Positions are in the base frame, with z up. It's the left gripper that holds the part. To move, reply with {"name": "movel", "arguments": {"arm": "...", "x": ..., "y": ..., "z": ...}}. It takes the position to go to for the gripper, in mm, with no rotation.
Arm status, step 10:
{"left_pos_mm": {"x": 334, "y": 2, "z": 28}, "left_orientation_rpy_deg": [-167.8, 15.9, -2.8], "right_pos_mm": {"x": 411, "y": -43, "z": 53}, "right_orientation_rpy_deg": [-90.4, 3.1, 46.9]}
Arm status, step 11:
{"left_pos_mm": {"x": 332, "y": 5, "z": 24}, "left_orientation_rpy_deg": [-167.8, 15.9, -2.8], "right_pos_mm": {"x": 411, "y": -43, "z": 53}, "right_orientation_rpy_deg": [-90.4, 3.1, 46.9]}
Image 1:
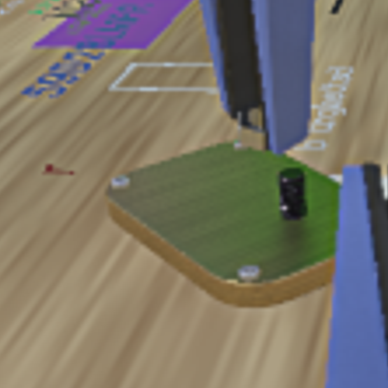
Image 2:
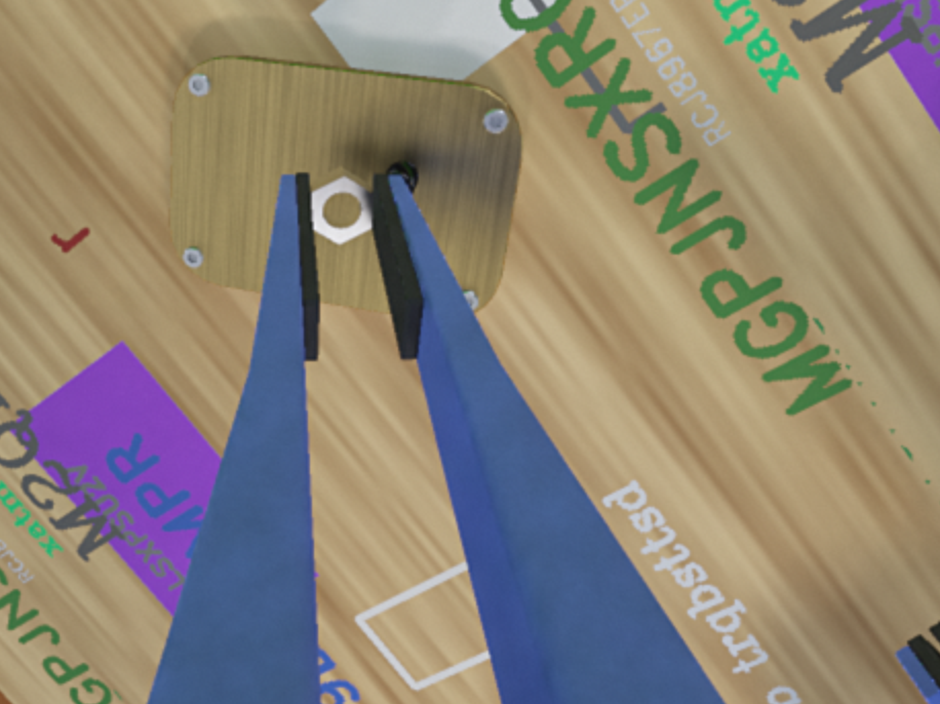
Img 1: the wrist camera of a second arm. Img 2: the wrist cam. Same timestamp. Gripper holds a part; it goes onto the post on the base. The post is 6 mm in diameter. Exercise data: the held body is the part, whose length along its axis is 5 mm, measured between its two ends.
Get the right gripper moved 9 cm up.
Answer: {"name": "movel", "arguments": {"arm": "right", "x": 411, "y": -43, "z": 143}}
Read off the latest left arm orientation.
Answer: [-167.8, 15.9, -2.8]
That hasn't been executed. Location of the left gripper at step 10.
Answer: {"x": 334, "y": 2, "z": 28}
